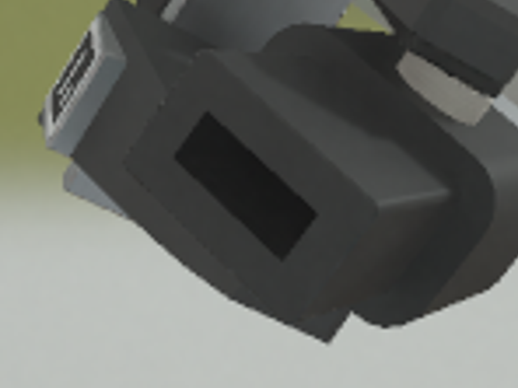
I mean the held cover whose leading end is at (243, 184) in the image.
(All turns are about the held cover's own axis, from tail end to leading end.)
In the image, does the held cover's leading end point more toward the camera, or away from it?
Toward

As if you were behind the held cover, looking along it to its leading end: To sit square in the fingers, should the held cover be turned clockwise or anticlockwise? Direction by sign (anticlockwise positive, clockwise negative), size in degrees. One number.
-3
